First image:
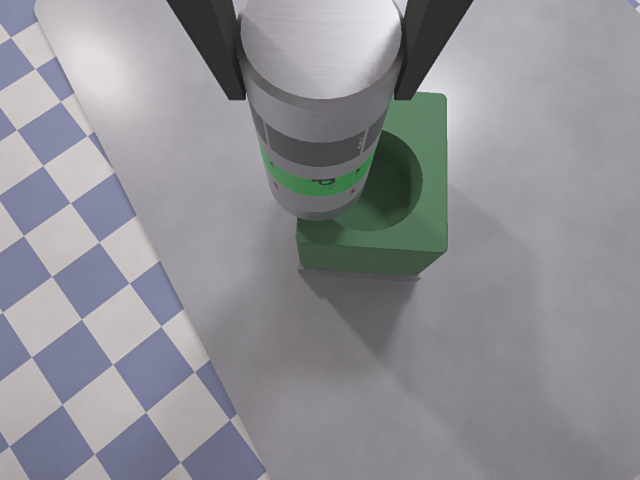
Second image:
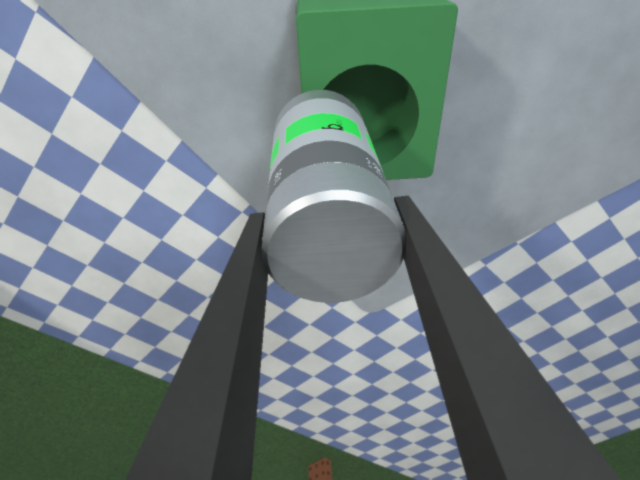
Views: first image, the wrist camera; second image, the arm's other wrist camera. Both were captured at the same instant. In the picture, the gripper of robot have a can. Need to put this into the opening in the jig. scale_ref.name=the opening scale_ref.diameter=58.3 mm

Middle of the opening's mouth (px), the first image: x=366, y=177
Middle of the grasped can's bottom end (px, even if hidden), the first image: x=316, y=176
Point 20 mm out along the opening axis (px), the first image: x=371, y=160
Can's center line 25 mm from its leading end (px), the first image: x=317, y=153
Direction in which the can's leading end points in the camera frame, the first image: [-0.02, 0.26, 0.97]
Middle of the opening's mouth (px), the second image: x=365, y=121
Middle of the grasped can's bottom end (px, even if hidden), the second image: x=319, y=134
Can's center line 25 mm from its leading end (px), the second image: x=322, y=155
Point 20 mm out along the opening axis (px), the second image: x=371, y=135
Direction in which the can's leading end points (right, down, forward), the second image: [-0.05, -0.61, 0.79]
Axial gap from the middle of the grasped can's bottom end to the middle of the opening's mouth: 6.0 mm
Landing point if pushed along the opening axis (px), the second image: x=319, y=130
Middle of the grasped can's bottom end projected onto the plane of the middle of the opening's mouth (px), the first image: x=316, y=180

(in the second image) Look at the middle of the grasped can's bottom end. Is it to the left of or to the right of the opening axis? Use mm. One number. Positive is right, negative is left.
-26.0

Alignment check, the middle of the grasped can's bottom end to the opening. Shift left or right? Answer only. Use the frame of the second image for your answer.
Right

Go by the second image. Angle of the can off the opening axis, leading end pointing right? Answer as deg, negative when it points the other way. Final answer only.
-1

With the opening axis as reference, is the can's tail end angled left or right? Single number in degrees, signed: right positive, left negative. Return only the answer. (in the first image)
1

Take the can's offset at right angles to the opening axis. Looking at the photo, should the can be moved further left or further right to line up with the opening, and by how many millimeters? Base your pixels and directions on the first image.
Further right, 25.4 mm

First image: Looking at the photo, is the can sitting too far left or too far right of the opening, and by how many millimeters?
Too far left, 25.4 mm
